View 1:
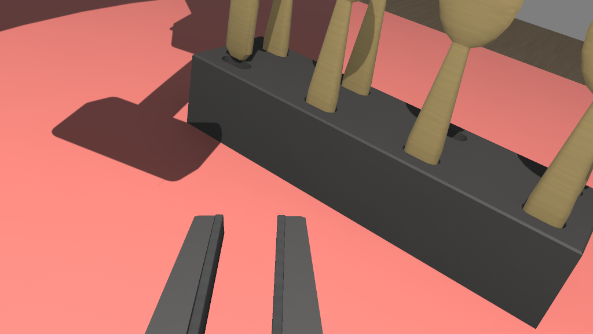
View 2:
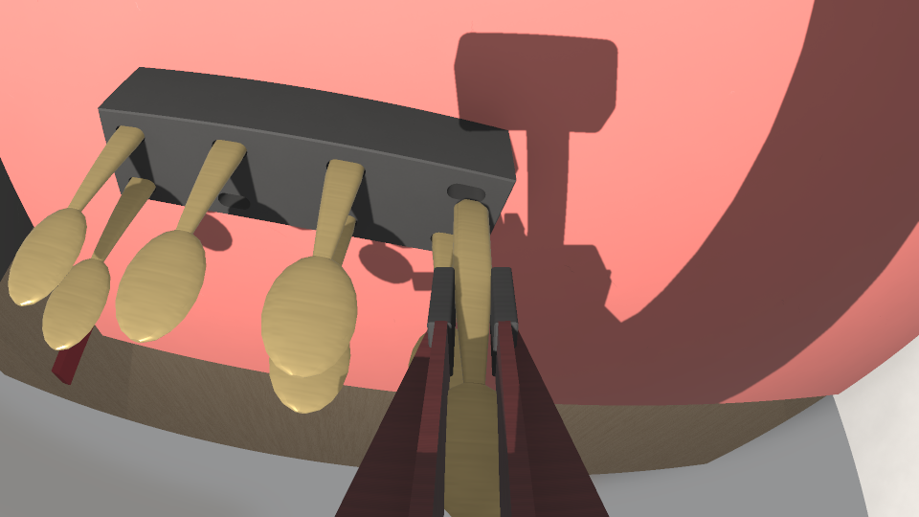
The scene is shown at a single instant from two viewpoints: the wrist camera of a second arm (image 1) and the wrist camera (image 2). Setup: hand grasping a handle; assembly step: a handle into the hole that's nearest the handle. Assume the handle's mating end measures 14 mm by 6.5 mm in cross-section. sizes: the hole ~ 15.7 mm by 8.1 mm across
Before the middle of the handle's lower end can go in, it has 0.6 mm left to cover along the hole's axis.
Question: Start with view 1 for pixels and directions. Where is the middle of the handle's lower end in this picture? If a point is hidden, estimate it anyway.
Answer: (237,56)

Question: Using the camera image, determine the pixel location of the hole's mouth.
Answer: (236,62)

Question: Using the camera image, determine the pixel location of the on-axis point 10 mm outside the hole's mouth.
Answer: (239,41)

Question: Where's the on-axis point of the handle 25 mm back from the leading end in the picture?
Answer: (244,5)

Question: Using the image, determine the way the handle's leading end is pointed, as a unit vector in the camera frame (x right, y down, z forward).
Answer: [-0.18, 0.80, 0.58]

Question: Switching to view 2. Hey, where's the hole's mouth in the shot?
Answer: (466,193)

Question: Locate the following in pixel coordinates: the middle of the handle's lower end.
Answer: (471,203)

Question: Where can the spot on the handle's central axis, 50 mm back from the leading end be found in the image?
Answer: (473,303)

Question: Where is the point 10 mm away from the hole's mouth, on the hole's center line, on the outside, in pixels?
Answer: (466,210)

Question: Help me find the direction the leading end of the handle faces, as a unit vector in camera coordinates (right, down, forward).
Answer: [-0.01, -0.72, 0.69]

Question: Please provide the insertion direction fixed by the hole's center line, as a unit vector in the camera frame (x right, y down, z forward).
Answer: [-0.02, -0.75, 0.66]

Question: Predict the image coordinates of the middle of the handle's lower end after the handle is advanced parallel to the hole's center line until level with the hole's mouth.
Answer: (471,202)

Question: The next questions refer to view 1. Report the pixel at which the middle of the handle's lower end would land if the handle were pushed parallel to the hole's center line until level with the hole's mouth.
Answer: (237,57)

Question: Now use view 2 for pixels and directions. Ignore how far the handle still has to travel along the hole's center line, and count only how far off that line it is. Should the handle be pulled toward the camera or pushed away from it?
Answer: pulled

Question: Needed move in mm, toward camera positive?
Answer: 5.3 mm

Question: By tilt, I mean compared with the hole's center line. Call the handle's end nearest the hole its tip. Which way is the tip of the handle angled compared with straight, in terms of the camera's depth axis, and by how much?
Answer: Away from the camera, 3°

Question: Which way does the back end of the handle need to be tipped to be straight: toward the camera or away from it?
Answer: The back end needs to be tipped away from the camera.

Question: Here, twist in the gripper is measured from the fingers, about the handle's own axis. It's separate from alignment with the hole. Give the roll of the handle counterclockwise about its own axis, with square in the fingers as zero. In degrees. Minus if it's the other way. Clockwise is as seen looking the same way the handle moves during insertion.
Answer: -14

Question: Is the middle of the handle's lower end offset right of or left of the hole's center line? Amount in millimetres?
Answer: right, 1.8 mm

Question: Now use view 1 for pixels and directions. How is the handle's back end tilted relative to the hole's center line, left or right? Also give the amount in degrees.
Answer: 0°
